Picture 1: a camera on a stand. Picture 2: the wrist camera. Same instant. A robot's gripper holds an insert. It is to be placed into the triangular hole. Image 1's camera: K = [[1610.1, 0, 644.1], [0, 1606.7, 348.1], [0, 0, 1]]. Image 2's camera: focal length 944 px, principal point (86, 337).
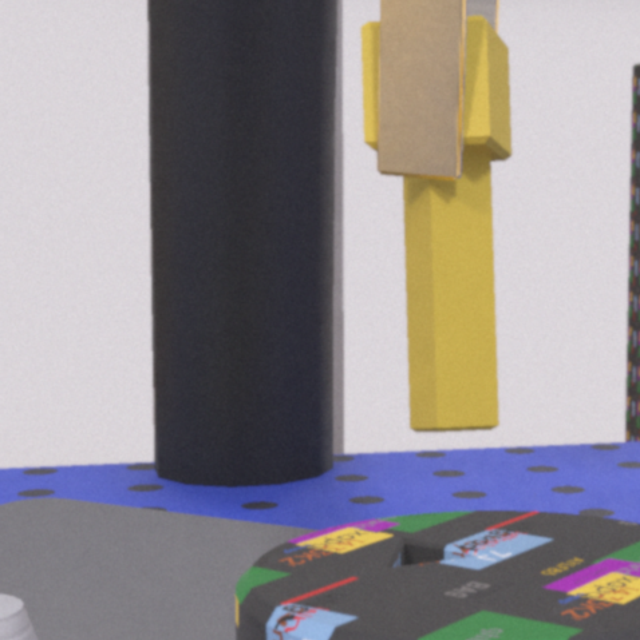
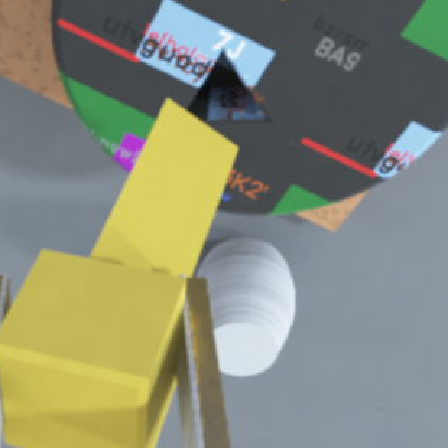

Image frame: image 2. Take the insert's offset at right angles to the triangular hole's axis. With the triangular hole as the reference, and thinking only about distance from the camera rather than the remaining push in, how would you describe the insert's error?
Closer to the camera than the target
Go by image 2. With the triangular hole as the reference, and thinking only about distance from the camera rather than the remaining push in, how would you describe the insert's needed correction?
Further from the camera
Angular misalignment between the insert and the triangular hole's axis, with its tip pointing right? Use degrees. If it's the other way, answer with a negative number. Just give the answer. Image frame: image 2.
10
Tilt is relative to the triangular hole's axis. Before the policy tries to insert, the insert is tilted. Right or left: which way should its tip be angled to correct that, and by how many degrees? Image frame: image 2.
Left, 10 degrees
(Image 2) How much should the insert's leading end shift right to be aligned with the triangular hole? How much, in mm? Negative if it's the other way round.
5.1
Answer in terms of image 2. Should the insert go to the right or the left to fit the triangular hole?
It should go to the right.
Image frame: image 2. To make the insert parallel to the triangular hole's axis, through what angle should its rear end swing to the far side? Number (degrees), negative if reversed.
-4
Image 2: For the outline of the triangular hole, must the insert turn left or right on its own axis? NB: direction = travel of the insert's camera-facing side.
Right
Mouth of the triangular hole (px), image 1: (427, 552)
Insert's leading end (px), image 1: (449, 431)
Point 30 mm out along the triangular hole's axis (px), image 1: (428, 369)
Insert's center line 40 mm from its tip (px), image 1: (441, 187)
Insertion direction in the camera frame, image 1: [-0.02, 0.99, 0.13]
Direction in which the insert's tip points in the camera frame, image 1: [0.03, 1.00, -0.04]
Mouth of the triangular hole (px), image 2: (222, 98)
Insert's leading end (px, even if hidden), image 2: (190, 137)
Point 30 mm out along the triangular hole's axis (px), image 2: (215, 184)
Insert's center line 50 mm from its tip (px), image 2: (105, 333)
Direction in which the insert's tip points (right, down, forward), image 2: [0.31, -0.69, 0.65]
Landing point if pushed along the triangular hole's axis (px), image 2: (197, 85)
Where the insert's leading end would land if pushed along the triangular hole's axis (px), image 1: (448, 545)
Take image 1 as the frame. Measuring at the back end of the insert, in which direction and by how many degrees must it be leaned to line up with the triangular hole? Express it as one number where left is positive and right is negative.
-2°
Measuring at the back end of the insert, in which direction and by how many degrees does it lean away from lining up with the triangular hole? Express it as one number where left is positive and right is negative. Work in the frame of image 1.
+2°
